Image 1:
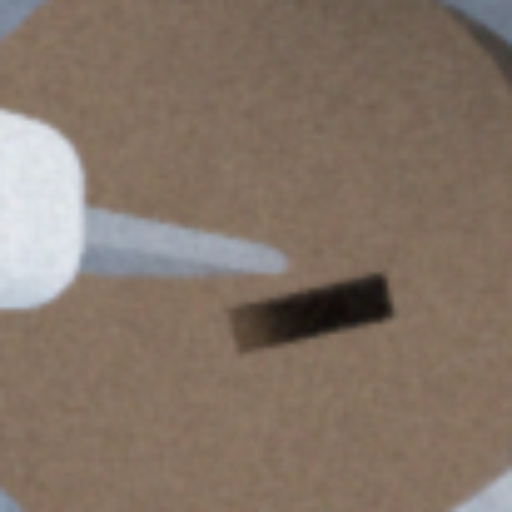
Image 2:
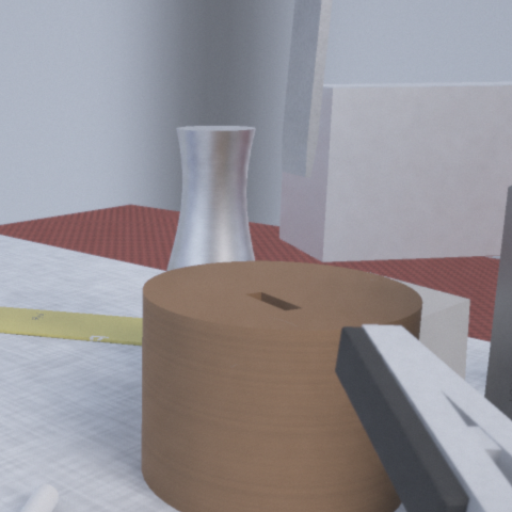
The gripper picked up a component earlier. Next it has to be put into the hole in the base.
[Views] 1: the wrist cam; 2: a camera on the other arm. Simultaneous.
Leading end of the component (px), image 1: x=213, y=265
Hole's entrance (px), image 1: x=310, y=313
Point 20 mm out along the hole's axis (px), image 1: x=266, y=320
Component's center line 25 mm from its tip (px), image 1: x=139, y=253
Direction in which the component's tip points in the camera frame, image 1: [0.43, 0.00, 0.90]
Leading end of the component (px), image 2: x=295, y=174
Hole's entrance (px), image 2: x=273, y=301
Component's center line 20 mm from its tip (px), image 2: x=304, y=85
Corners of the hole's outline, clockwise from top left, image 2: x=244, y=294, x=261, y=292, x=303, y=308, x=285, y=310
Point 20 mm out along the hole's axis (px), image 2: x=276, y=217
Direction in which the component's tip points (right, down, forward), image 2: [-0.04, 0.97, 0.23]
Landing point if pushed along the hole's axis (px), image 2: x=289, y=296
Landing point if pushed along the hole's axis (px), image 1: x=282, y=262
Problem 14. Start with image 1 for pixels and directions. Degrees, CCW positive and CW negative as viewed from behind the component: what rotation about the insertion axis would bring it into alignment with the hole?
13°
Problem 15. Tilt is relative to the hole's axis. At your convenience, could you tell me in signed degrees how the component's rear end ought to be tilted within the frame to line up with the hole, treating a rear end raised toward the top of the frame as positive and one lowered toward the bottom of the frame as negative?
-3°
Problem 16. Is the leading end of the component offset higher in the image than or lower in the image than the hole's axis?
Higher
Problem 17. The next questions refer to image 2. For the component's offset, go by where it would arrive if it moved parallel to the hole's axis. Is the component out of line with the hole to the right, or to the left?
right
